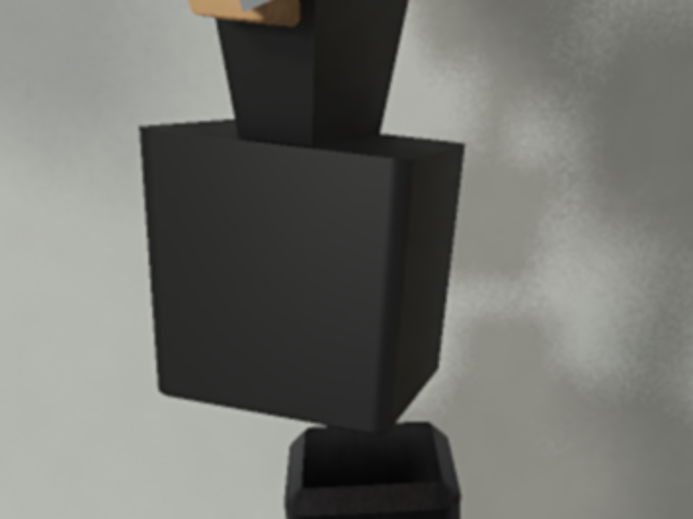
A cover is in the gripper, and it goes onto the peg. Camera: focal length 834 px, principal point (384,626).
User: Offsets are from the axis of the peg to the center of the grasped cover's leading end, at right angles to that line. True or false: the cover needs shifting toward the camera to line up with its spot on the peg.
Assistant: True
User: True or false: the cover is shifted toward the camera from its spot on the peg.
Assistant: False
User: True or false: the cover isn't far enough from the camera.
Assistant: False
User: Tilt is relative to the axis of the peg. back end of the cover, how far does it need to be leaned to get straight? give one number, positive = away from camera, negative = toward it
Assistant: -4°
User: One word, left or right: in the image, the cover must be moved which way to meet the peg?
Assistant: right
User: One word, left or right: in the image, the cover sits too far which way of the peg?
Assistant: left
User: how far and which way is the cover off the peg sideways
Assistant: 6.0 mm left
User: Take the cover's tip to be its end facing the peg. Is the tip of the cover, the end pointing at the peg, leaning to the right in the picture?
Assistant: No
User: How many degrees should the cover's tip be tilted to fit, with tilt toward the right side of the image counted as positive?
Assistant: 7°
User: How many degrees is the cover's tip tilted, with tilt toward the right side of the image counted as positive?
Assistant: -7°
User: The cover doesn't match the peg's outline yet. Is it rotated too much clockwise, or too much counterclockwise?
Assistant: It's rotated too much clockwise.
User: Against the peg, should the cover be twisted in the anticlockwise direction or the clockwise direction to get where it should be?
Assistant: anticlockwise
